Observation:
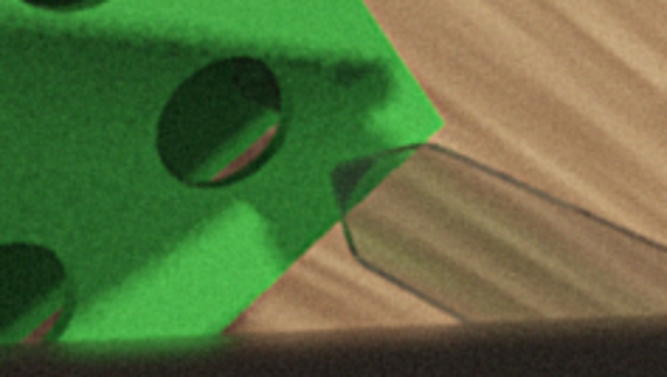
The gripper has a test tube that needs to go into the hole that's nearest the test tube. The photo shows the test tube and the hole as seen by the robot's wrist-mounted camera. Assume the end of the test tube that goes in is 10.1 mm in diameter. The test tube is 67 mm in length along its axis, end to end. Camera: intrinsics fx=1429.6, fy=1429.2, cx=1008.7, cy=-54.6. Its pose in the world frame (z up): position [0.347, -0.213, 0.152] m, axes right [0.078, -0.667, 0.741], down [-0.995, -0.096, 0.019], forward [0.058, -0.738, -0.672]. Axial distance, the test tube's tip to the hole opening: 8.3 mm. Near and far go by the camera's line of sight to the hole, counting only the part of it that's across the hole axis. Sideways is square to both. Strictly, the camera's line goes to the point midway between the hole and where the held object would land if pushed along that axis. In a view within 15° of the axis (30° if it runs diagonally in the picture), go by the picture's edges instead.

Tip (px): (344, 176)
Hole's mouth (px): (227, 122)
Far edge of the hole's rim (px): (278, 150)
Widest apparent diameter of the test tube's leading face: 35 px
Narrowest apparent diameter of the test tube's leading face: 28 px
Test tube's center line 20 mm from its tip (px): (498, 253)
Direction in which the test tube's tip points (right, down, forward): [-0.80, -0.18, 0.58]
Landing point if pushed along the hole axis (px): (283, 143)
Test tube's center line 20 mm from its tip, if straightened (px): (512, 267)
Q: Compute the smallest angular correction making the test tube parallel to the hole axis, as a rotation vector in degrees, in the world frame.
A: [4, -3, 0]
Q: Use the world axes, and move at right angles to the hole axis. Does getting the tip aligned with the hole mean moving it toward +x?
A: Yes
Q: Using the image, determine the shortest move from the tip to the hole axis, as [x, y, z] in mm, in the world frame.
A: [1.7, 4.9, 1.4]
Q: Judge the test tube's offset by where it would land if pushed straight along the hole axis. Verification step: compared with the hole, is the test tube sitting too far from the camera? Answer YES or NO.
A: YES
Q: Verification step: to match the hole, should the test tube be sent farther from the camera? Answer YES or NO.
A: NO
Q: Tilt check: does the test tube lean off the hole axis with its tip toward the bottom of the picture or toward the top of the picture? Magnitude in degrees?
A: 0.9° down
